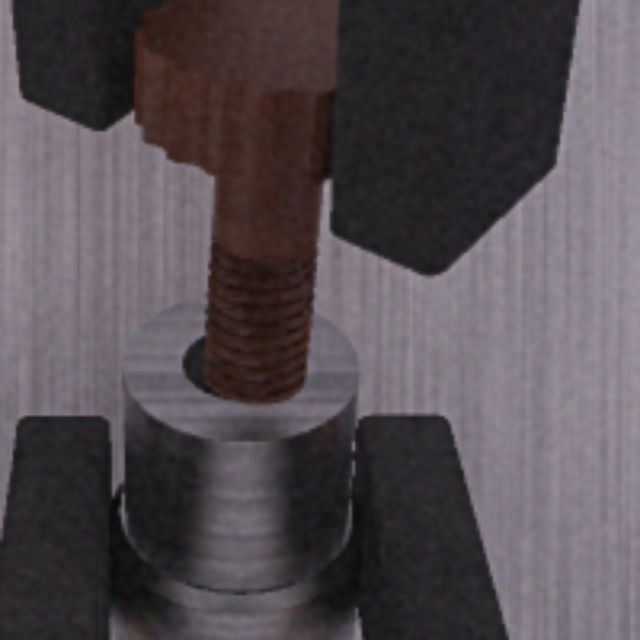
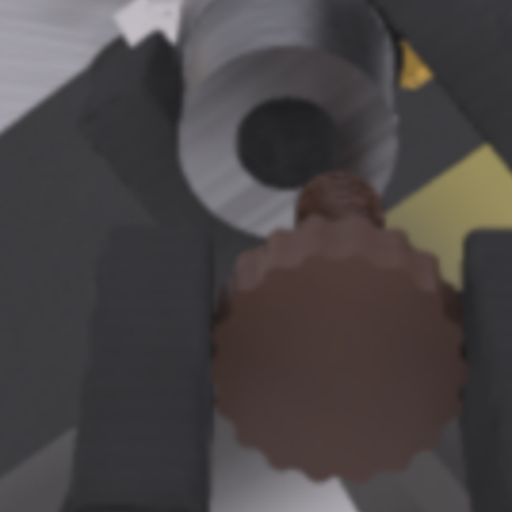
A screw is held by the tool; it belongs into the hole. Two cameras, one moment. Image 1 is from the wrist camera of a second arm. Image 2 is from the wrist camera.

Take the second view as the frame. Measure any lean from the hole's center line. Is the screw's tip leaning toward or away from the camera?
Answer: It's leaning away from the camera.

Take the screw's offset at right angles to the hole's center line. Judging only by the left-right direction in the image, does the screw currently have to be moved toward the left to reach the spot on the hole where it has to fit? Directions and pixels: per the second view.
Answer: Yes

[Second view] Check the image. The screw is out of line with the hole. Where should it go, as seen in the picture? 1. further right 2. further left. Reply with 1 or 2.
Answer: 2

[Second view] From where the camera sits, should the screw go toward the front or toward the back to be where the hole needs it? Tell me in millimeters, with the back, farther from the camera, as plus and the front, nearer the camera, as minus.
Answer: -5 mm
